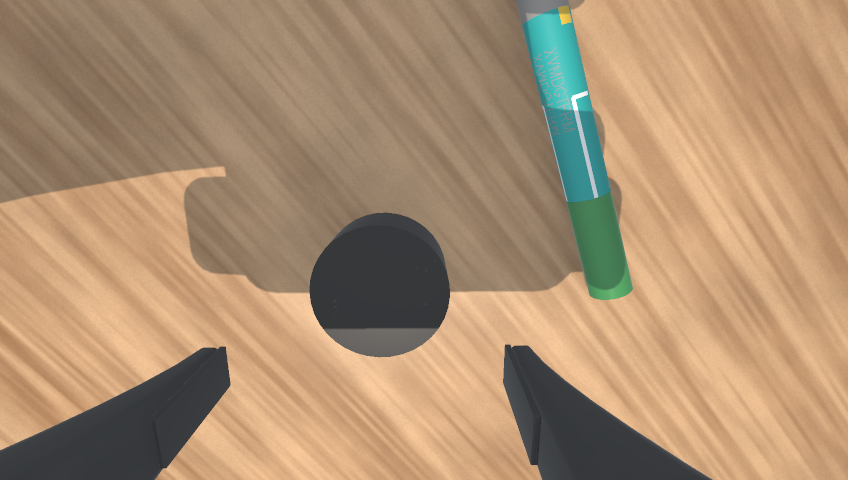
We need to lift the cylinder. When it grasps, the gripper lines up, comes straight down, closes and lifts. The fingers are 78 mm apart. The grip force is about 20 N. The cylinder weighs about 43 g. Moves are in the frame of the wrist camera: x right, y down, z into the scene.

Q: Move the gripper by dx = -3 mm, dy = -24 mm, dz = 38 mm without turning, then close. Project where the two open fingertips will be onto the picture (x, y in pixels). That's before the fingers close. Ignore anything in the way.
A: (269, 270) and (477, 269)

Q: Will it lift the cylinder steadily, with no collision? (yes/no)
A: yes

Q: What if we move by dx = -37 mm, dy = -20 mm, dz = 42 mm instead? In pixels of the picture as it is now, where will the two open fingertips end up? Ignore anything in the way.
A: (183, 280) and (386, 279)

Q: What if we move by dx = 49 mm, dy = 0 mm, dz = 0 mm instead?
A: (401, 365) and (675, 363)

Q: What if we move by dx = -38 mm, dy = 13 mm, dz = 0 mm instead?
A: (94, 411) and (370, 409)

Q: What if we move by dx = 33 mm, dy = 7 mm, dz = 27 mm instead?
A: (359, 361) and (582, 359)

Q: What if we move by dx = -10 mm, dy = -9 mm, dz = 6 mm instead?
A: (204, 327) and (465, 325)

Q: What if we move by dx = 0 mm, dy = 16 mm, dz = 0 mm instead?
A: (228, 421) and (503, 419)
